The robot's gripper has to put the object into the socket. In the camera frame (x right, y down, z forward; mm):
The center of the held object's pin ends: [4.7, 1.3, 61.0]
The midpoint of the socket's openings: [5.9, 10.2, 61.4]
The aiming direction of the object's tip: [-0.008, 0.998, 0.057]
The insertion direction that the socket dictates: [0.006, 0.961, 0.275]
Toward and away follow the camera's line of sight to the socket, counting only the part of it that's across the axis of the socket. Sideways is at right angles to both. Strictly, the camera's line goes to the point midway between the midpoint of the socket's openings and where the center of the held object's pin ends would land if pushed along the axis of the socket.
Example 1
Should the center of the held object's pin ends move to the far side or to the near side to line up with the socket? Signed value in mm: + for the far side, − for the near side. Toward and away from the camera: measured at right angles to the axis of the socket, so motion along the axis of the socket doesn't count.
-2
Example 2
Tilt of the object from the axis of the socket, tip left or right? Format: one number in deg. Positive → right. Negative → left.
0
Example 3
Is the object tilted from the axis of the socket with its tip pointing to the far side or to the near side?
near side
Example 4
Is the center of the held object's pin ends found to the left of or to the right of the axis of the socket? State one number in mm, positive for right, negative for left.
-1
